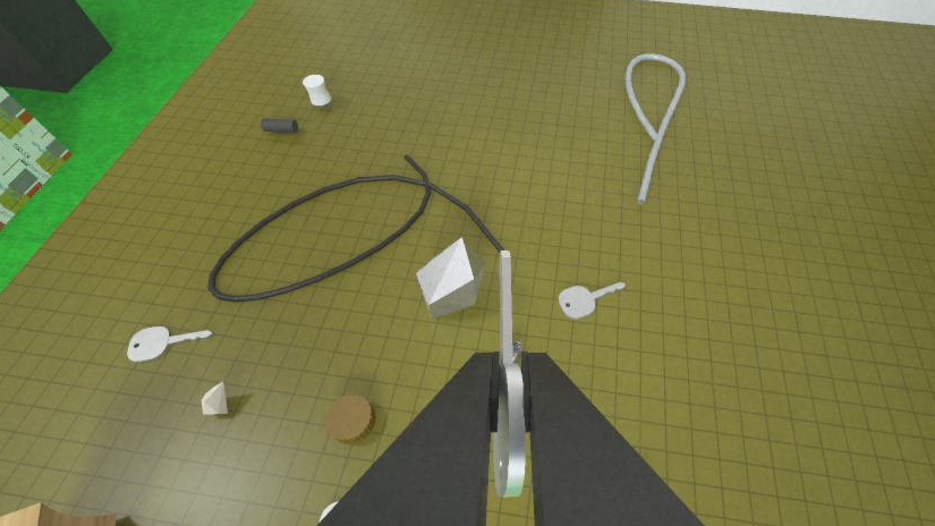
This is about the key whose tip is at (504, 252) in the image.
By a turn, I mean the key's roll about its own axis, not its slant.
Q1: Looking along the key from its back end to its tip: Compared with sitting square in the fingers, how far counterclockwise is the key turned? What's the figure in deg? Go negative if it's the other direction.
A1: -8.2
